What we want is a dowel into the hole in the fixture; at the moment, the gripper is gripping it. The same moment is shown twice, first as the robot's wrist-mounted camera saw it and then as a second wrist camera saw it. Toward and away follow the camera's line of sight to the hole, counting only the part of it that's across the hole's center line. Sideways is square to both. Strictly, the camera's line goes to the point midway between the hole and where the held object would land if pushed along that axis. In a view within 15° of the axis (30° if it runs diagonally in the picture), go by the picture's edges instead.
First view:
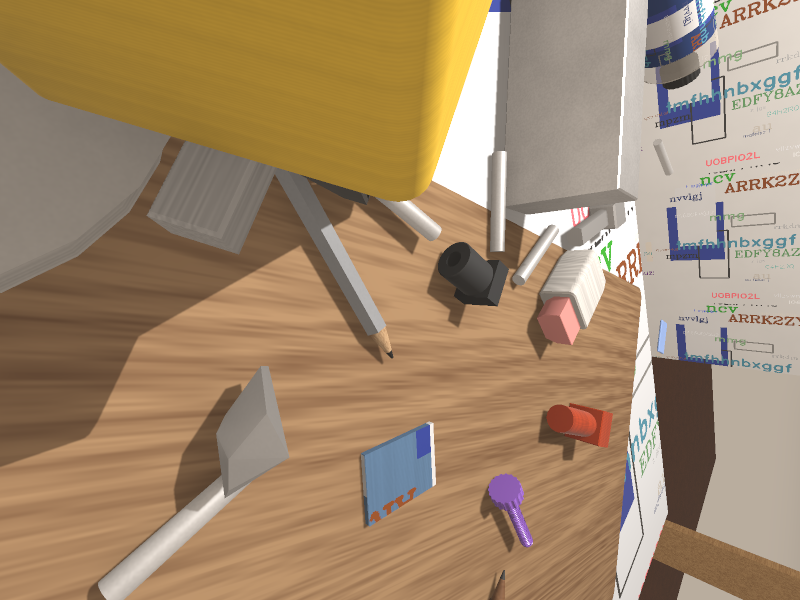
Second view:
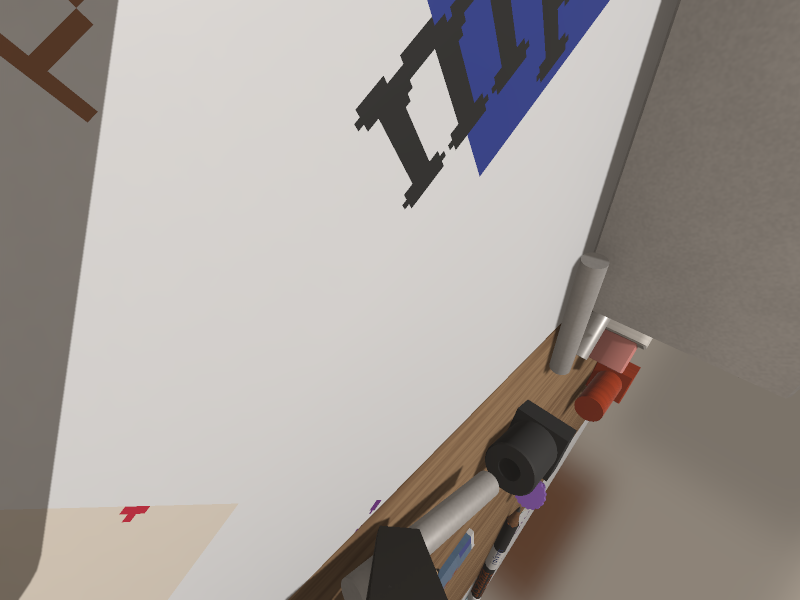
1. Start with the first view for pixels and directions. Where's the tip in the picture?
[434, 233]
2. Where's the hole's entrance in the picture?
[453, 259]
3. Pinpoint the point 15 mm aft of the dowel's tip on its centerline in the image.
[403, 208]
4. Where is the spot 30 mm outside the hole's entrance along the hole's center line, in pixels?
[398, 210]
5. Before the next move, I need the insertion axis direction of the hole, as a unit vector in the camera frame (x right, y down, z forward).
[0.65, 0.43, 0.62]
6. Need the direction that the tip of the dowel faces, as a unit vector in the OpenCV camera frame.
[0.70, 0.44, 0.57]
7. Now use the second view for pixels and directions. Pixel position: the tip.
[487, 483]
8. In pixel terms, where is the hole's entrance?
[509, 469]
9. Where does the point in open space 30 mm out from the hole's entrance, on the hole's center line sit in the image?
[443, 540]
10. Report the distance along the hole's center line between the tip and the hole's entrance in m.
0.012 m
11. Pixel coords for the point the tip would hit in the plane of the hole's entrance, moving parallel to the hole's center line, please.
[510, 459]
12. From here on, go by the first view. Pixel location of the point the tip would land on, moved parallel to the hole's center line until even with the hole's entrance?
[454, 251]
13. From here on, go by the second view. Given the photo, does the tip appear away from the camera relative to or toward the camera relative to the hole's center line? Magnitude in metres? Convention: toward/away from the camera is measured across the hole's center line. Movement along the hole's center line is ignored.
Toward, 0.003 m
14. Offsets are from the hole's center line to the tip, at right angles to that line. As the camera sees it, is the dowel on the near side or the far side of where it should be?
the near side
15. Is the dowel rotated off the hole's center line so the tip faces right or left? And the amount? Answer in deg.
Right, 4°
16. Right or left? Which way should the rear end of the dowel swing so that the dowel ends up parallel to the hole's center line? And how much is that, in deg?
Right, 4°
